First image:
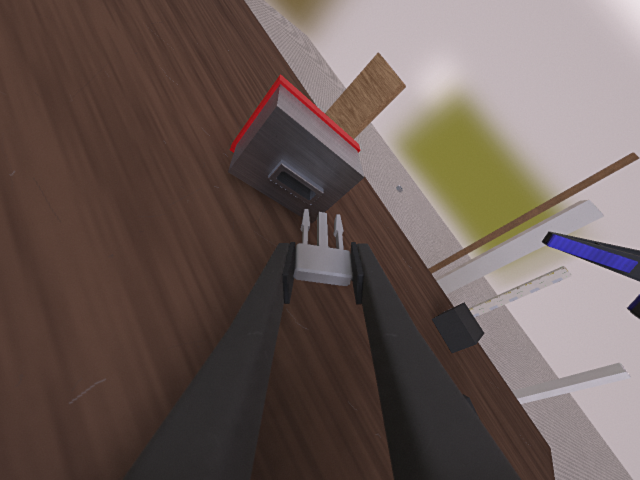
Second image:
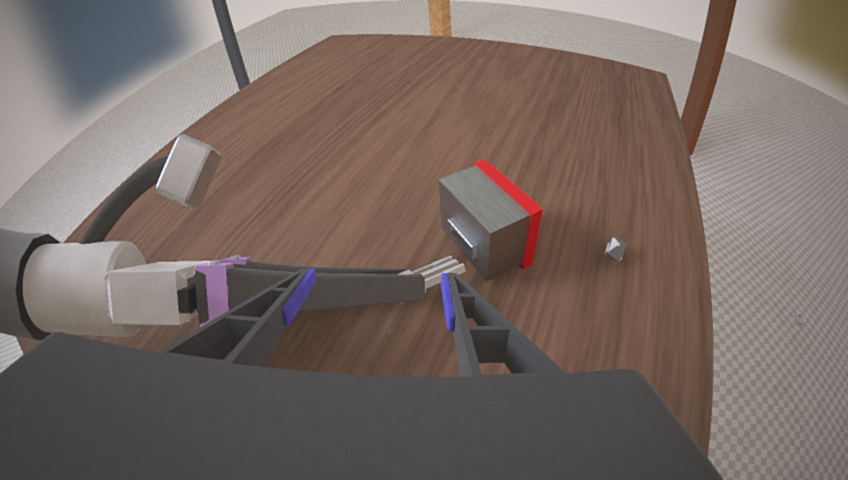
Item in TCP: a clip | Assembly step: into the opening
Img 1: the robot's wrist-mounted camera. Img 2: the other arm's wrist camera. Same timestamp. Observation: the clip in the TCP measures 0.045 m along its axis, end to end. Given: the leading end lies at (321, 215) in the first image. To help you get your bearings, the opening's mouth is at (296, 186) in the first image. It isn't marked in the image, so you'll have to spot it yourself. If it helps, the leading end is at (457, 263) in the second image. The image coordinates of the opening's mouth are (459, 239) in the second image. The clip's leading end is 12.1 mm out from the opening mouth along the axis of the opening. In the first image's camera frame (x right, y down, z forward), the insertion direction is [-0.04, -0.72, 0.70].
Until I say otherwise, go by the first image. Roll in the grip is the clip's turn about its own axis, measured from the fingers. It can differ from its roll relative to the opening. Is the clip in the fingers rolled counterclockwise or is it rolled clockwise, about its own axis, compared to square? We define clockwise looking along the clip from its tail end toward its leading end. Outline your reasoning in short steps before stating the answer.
Across its leading end, its midline runs from (303, 212) to (339, 218)
Square in the fingers, that would run from (303, 215) to (339, 215)
So it's rolled about 13° clockwise
Answer: Clockwise
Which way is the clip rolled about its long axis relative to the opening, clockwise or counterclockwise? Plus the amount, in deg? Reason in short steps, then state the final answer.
Across its leading end, its midline runs from (303, 212) to (339, 218)
Matched to the opening, that would run from (307, 205) to (334, 224)
So it's rolled about 29° counterclockwise
Answer: Counterclockwise, 29°
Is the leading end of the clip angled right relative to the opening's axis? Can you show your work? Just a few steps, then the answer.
Leading end at (321, 215)
30 mm back along its center line: (322, 254)
If it were straight, that would be at (324, 255)
The difference has a component of 2.1 px left
At about 2.05 px/mm, that's 2.1 / 2.05 = 1.0 mm
Its tail end leans asin(1.0 / 30) = 2° that way, so its leading end points right
Answer: Yes
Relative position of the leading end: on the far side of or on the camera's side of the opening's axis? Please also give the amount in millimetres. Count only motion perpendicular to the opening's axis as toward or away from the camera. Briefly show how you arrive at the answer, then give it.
The first image: leading end at (321, 215), opening at (296, 186)
The second image: leading end at (457, 263), opening at (459, 239)
Let g be the gap along the axis, d the offset away from the first image's camera, and s the offset to the right in the first image
s ≈ 13.4 mm
In the first image it looks 15.5 mm out along the axis: 0.58 g + 0.82 d - 0.06 s = 15.5
In the second image it looks 7.2 mm out along the axis: 0.93 g + 0.06 d - 0.35 s = 7.2
Solving: g = 12.1 mm, d = 11.4 mm
Answer: Far side, 11.4 mm
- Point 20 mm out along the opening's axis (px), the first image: (296, 209)
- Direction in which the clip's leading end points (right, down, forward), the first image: [0.00, -0.70, 0.72]
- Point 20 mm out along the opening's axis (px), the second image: (433, 251)
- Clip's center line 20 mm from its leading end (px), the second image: (429, 275)
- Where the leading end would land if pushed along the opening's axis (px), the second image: (474, 255)
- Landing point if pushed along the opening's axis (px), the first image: (320, 201)
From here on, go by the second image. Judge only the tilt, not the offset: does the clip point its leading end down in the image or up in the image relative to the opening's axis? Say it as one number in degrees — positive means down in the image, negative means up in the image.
2
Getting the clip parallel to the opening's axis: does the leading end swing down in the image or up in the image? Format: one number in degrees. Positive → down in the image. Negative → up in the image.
-2
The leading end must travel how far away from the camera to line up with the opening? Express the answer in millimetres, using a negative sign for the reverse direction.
11.1
